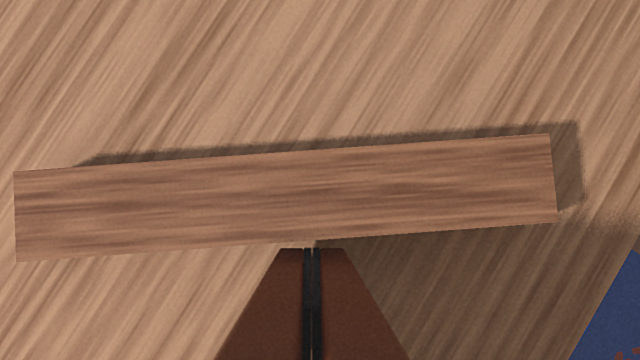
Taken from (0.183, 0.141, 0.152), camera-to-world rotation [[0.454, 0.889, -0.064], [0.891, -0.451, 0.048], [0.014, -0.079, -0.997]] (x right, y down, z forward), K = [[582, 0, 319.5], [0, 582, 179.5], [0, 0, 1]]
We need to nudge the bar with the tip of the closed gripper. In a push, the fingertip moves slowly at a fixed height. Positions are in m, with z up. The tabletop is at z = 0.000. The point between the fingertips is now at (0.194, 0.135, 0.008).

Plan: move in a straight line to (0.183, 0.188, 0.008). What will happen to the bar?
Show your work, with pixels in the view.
The push goes from (311, 275) to (479, 138).
In the view, it goes mostly right.
The center of mass is at (288, 198).
The push's line passes below the center of mass.
Pushing right, below the center of mass, turns it counterclockwise.
Answer: It slides, and turns counterclockwise by about 20° (seen from above).
